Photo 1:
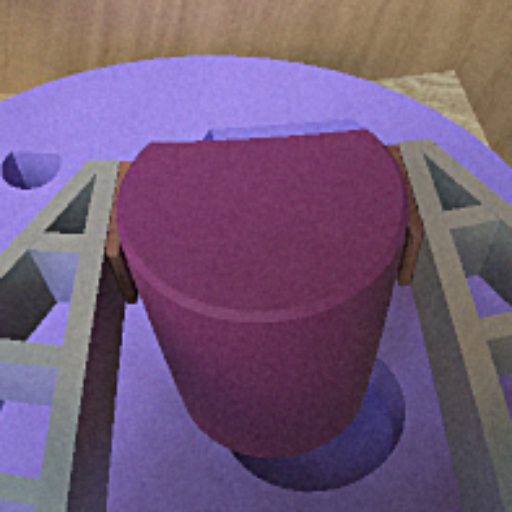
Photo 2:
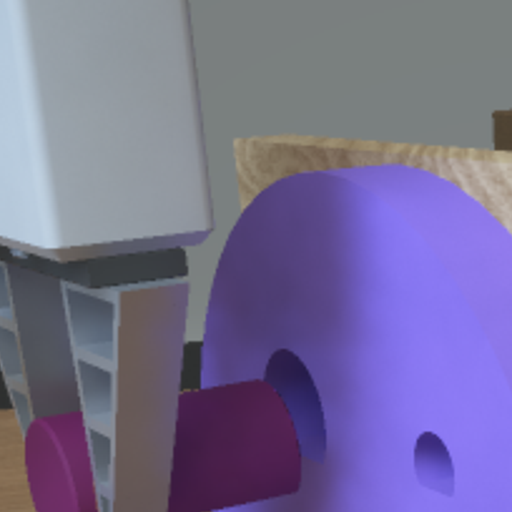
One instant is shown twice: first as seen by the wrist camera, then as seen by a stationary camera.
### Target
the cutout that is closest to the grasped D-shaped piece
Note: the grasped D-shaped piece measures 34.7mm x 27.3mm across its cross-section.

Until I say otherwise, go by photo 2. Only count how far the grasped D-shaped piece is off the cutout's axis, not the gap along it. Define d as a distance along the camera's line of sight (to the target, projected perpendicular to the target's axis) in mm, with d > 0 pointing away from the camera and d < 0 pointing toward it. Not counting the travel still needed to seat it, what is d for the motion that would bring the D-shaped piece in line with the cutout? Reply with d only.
5.8
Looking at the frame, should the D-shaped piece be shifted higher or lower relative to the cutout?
Higher
